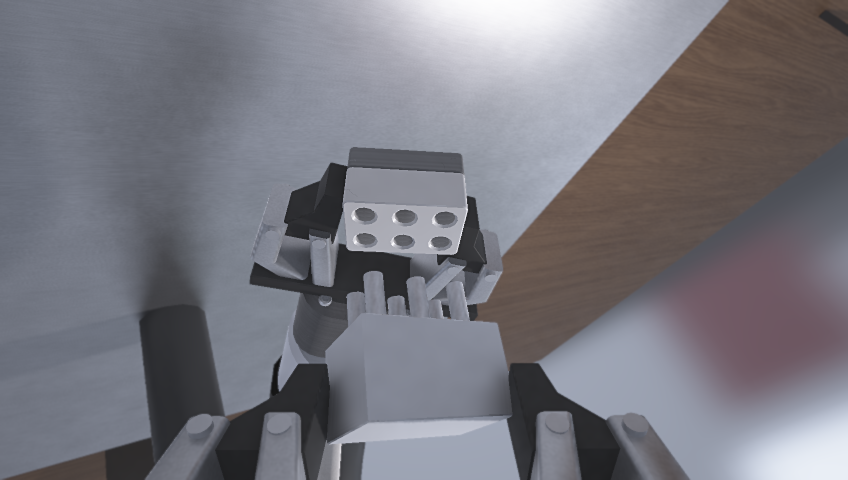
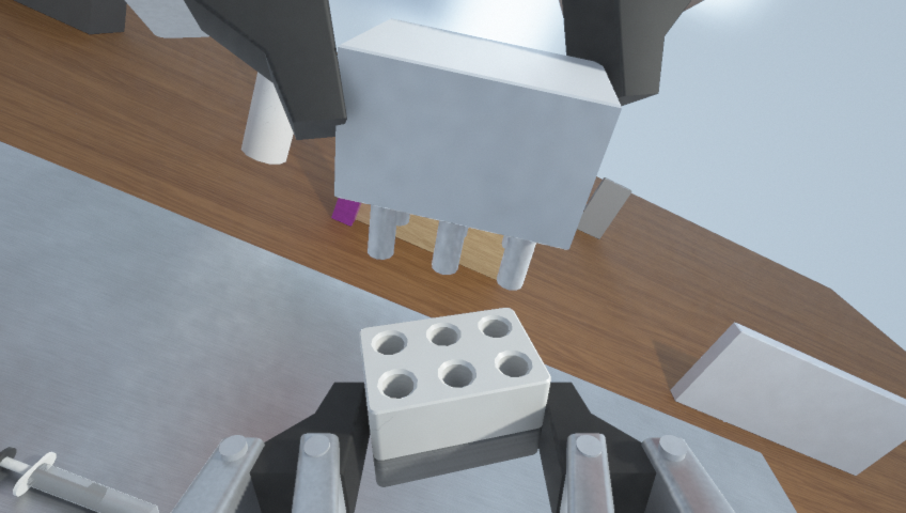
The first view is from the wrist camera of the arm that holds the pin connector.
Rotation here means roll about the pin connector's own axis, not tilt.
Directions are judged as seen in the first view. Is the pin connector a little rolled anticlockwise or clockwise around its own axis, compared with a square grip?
Clockwise
